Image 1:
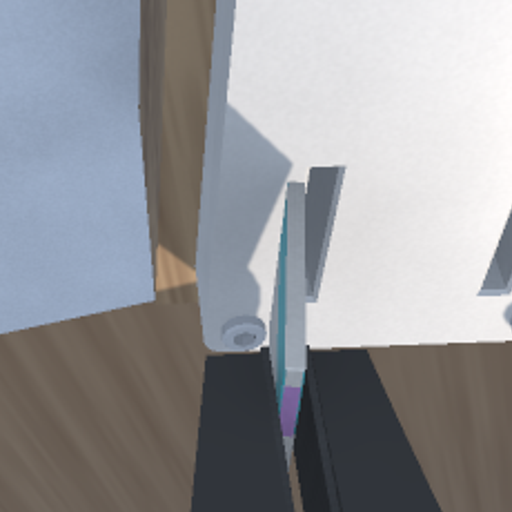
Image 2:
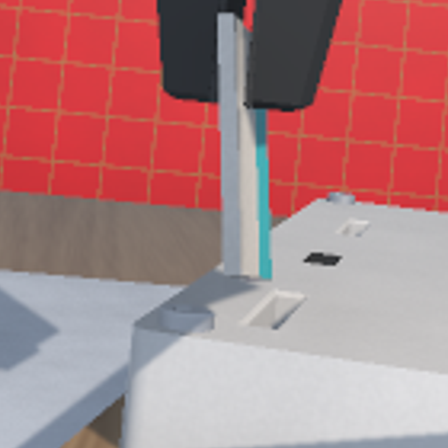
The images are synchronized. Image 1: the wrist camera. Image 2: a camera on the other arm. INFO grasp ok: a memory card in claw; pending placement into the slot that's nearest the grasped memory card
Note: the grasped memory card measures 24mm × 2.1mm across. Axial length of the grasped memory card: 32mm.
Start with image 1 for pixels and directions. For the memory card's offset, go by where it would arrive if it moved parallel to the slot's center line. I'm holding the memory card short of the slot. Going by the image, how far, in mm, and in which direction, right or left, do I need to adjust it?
3.6 mm, right

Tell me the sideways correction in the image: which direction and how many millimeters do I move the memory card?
Right, 3.6 mm

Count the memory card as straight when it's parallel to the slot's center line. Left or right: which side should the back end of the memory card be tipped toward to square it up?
Right

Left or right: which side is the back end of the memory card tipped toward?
Left

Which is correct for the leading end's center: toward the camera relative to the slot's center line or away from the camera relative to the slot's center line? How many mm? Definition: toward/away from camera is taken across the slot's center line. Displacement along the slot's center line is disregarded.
toward, 1.4 mm

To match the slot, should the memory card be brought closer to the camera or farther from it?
Farther

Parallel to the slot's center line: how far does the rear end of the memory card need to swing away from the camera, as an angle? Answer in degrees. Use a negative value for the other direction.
11.1

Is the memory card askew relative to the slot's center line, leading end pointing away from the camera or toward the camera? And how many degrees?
away, 11.1°

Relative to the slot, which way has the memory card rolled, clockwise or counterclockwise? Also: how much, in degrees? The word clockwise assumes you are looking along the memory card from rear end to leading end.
0.0°

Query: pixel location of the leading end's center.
(286, 256)

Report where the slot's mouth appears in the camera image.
(312, 239)

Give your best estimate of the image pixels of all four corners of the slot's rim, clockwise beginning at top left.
(311, 170), (340, 169), (312, 299), (287, 300)

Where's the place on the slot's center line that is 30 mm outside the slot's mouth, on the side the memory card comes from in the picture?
(351, 436)

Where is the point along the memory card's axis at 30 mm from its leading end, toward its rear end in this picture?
(283, 432)

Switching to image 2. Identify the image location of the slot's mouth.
(275, 308)

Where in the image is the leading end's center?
(249, 278)

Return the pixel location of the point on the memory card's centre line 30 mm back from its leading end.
(242, 46)

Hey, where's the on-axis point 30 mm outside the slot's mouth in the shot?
(300, 70)

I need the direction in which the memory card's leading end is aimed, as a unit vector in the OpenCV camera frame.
[0.02, 0.98, -0.22]

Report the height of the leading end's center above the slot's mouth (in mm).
3.1 mm

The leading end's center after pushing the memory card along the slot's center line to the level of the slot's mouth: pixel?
(246, 303)

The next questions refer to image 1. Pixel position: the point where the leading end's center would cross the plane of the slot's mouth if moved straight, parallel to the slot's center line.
(283, 238)
